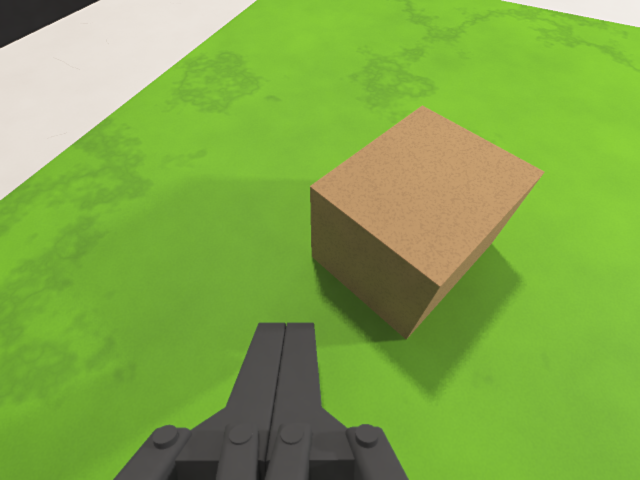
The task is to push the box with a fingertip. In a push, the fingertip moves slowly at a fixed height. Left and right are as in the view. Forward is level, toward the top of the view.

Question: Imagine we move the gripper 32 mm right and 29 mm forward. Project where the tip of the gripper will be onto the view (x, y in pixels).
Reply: [374, 261]

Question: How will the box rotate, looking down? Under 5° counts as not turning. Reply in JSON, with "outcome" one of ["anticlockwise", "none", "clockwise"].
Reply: {"outcome": "none"}
